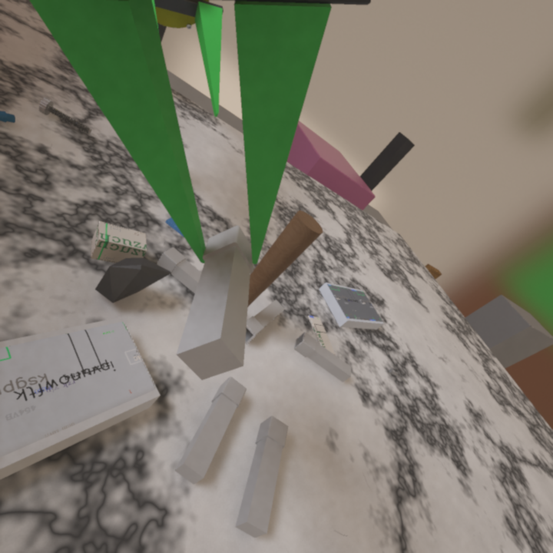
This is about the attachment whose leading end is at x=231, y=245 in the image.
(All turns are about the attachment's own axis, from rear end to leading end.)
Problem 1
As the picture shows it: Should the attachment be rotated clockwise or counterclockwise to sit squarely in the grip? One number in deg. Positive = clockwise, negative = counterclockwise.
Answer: +26
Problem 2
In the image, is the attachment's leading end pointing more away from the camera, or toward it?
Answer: away
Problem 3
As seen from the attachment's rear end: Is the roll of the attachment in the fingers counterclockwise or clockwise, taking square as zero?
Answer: counterclockwise
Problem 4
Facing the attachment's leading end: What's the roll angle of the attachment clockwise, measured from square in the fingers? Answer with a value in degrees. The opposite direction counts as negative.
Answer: +26
